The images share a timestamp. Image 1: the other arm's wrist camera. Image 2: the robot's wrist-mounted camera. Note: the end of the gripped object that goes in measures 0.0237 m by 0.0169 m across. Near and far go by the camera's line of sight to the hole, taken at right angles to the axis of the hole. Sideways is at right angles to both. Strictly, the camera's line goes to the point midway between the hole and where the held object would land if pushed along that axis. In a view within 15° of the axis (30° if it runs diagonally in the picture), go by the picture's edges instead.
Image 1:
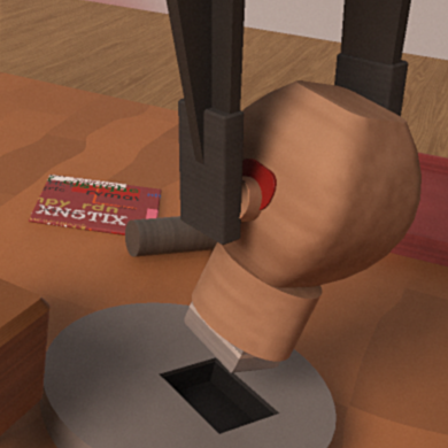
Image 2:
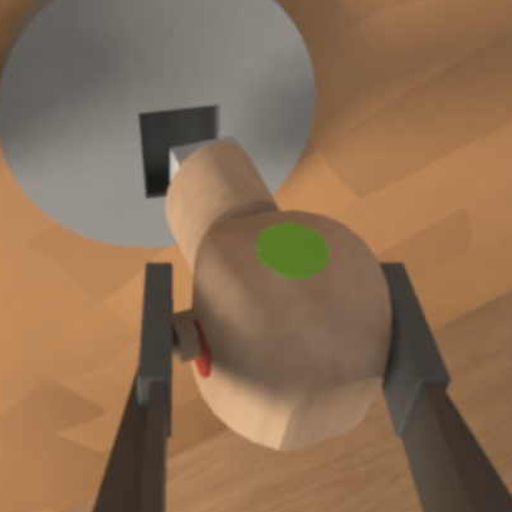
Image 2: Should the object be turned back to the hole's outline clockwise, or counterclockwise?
counterclockwise
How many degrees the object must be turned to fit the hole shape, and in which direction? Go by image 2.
2° counterclockwise
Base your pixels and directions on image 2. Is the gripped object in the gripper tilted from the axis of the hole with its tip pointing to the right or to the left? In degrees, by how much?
9 degrees left
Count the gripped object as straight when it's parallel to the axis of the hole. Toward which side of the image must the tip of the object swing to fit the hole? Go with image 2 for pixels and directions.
Right
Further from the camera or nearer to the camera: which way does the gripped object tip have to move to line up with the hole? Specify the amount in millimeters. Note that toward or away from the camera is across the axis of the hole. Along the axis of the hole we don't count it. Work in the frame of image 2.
2.1 mm further
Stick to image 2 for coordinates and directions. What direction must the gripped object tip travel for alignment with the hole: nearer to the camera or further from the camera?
Further
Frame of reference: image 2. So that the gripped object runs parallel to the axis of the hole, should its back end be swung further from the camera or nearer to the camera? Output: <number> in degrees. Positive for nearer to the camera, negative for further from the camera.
7
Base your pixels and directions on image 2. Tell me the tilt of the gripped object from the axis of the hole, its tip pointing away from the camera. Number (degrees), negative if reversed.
-7
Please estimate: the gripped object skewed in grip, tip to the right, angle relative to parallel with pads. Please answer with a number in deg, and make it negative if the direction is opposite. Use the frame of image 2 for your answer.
-19
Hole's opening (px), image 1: (217, 393)
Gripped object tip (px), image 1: (228, 345)
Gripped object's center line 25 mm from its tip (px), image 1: (264, 273)
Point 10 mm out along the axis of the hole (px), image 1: (224, 366)
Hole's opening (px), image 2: (180, 154)
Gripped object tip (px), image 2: (199, 176)
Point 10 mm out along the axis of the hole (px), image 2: (186, 175)
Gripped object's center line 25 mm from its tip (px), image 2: (234, 242)
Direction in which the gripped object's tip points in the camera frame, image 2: [-0.33, -0.74, 0.58]
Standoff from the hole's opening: 14.8 mm
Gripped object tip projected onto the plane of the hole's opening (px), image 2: (189, 145)
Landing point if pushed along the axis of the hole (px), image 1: (218, 385)
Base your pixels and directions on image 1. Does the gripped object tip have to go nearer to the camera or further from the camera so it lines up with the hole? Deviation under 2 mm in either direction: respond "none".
Nearer
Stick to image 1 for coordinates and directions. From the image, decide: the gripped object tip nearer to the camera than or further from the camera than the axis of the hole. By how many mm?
3.8 mm further
